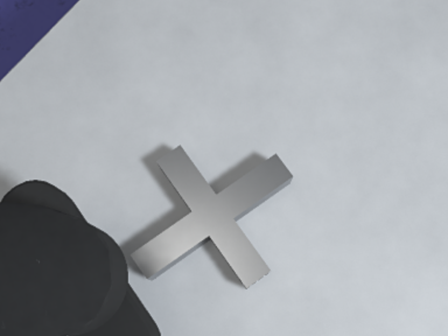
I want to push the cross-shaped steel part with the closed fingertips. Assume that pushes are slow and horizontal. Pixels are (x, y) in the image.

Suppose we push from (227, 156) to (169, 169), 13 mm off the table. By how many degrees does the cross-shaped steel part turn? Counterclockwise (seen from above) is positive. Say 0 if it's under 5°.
17
